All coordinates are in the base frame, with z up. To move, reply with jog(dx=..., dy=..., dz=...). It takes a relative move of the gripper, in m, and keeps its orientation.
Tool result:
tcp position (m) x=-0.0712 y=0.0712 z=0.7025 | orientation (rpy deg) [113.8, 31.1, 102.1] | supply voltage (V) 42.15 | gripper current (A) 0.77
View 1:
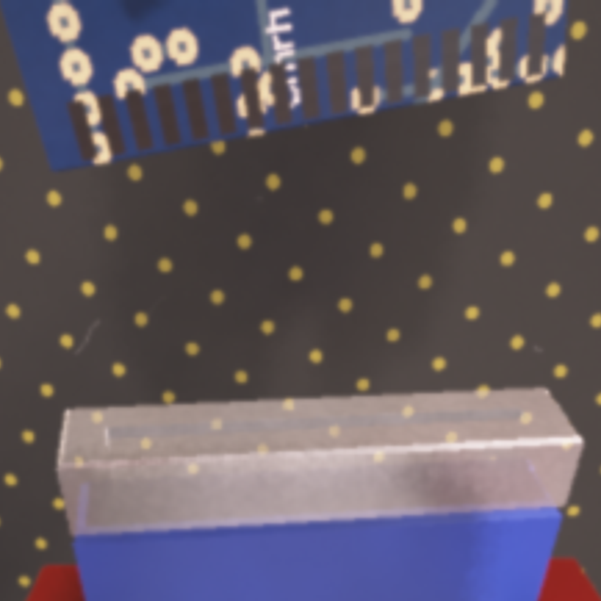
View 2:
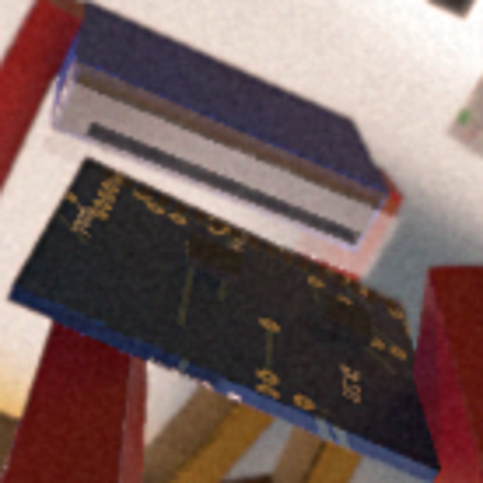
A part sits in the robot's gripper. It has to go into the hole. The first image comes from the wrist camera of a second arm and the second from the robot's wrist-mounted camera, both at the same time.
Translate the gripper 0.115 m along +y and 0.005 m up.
jog(dx=0.0000, dy=0.1150, dz=0.0050)
